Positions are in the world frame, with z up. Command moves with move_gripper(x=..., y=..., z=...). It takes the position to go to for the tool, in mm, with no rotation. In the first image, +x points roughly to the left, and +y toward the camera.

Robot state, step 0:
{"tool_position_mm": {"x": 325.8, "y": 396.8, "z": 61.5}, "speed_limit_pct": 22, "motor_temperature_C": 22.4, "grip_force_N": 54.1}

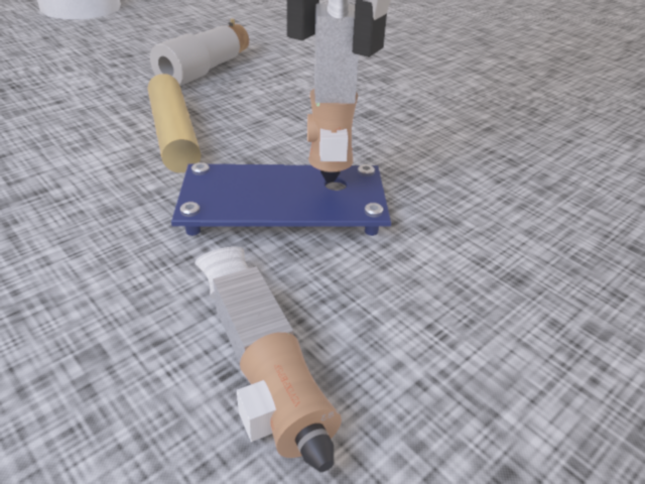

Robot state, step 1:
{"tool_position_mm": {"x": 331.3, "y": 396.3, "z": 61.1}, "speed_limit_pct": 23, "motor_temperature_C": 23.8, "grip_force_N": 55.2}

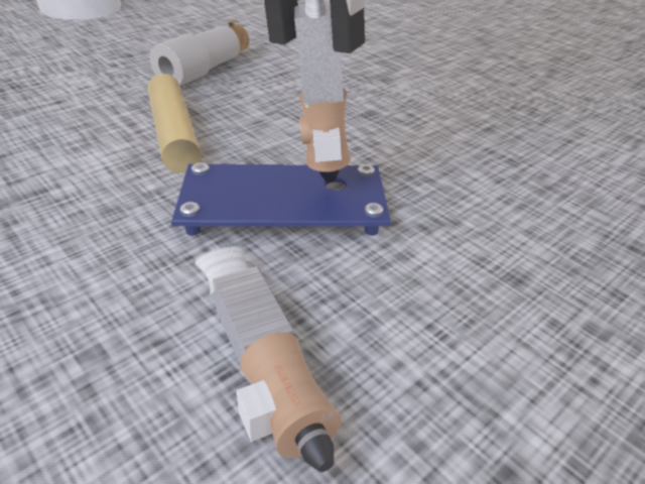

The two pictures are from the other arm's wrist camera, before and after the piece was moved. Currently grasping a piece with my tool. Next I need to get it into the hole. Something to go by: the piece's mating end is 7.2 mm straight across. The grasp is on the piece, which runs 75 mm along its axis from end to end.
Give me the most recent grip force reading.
55.2 N

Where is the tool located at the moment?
{"x": 331.3, "y": 396.3, "z": 61.1}
